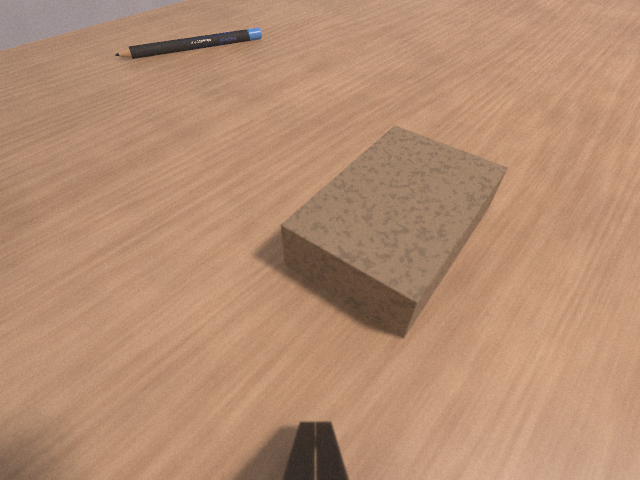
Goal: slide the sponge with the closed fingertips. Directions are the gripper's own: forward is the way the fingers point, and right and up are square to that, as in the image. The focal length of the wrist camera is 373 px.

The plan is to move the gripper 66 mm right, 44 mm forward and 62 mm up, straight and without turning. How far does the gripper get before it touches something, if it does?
About 48 mm
